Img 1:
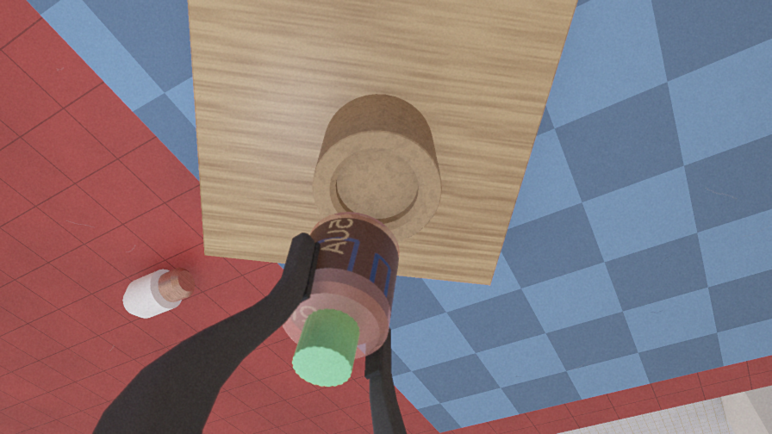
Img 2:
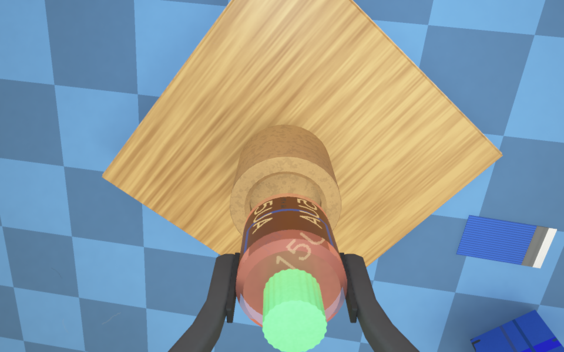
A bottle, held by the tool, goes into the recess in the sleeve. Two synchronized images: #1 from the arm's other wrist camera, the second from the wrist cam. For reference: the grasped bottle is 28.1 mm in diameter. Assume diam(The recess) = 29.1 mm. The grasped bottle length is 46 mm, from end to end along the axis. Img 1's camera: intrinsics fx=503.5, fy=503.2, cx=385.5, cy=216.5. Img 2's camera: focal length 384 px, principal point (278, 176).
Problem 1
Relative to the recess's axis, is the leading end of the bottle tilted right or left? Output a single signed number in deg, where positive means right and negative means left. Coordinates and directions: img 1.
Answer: 6
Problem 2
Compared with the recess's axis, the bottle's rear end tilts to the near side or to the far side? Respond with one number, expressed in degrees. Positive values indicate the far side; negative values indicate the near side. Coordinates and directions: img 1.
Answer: 4
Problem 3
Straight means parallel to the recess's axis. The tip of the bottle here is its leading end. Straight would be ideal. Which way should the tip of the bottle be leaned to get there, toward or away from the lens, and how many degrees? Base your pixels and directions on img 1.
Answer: Away from the lens, 4°
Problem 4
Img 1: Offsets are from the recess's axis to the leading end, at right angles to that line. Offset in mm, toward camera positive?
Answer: -4.8 mm
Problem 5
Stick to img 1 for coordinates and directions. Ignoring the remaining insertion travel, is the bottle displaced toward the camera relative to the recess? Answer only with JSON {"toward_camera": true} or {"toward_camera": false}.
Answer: {"toward_camera": false}
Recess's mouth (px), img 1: (377, 191)
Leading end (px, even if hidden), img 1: (354, 246)
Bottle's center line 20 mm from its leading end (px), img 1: (342, 291)
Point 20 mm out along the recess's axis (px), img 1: (376, 222)
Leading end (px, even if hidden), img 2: (286, 230)
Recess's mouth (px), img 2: (285, 208)
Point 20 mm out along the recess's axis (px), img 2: (286, 237)
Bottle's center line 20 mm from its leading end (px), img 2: (289, 263)
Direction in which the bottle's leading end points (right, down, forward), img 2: [-0.02, -0.32, 0.95]
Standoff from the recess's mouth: 26.9 mm
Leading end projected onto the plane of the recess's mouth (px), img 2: (285, 191)
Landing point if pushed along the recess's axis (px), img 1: (358, 202)
